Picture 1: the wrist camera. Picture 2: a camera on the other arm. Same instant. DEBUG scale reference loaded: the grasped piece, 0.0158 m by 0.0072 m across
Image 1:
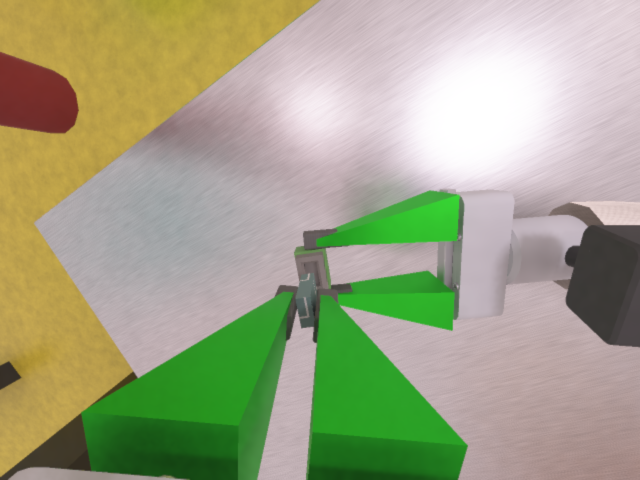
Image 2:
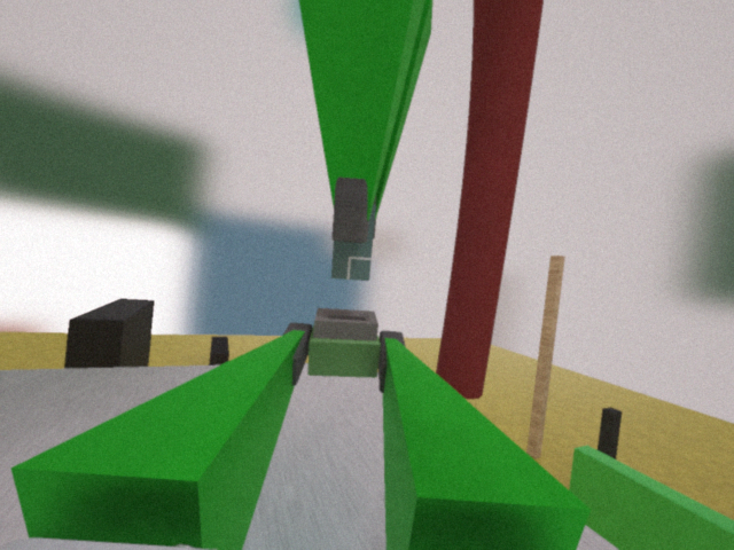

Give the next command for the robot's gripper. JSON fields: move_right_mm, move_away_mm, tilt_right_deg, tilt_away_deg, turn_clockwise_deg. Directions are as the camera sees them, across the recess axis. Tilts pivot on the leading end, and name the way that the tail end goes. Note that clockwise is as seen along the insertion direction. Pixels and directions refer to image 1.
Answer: {"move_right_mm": 0.2, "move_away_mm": 0.2, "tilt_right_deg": 0, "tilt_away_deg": 0, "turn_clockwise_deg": 0}

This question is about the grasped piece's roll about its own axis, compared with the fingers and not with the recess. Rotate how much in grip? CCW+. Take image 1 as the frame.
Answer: -14°

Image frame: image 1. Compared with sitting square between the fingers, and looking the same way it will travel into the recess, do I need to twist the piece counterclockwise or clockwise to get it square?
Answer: clockwise
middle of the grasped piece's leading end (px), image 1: [309, 286]
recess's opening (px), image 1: [312, 275]
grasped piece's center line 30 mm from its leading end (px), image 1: [305, 312]
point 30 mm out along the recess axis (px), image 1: [308, 296]
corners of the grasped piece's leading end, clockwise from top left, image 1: [301, 274], [313, 272], [318, 297], [306, 299]
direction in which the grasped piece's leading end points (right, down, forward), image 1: [0.01, -0.26, 0.97]
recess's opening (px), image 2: [346, 315]
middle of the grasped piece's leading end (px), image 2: [350, 277]
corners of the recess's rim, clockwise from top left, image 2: [327, 311], [365, 313], [366, 319], [326, 317]
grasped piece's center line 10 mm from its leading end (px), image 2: [351, 254]
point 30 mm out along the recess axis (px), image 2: [351, 246]
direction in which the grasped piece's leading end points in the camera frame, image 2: [-0.09, 0.98, 0.20]
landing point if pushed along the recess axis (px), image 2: [347, 315]
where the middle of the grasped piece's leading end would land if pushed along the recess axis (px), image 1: [311, 275]
